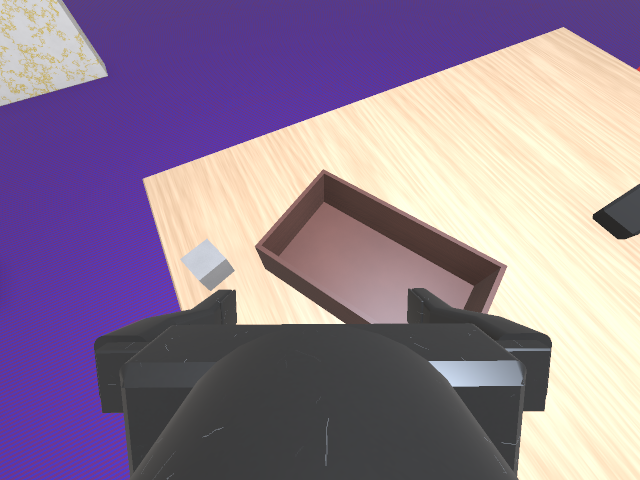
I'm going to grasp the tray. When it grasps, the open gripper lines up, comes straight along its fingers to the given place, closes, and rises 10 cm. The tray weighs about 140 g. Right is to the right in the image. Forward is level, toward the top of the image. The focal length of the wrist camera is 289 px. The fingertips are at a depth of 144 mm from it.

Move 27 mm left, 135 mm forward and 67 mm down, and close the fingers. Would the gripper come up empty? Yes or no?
Yes

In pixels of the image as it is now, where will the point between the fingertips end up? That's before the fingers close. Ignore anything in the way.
(292, 179)
